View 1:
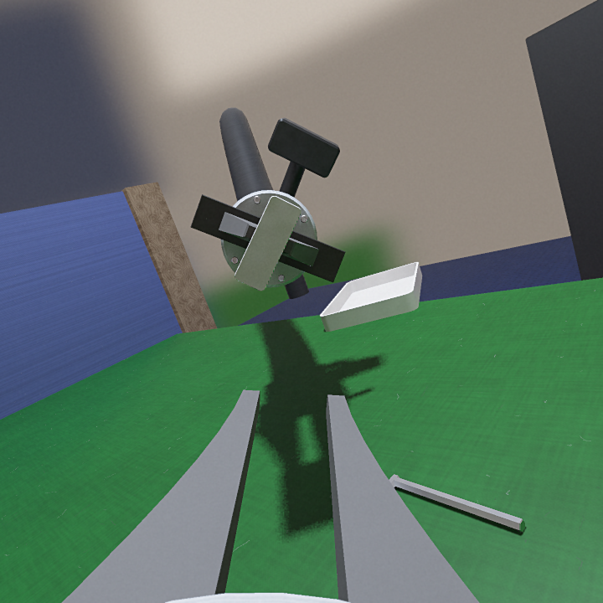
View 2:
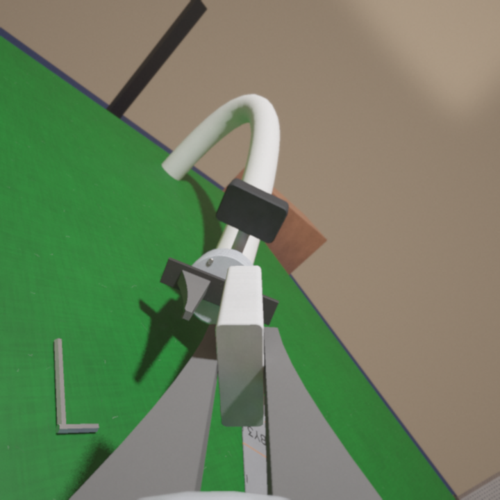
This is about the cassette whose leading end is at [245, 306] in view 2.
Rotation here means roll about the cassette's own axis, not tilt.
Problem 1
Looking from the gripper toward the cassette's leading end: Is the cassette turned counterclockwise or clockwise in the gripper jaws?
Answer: counterclockwise
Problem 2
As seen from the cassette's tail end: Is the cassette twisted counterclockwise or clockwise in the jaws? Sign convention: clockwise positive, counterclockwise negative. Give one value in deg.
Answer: -4
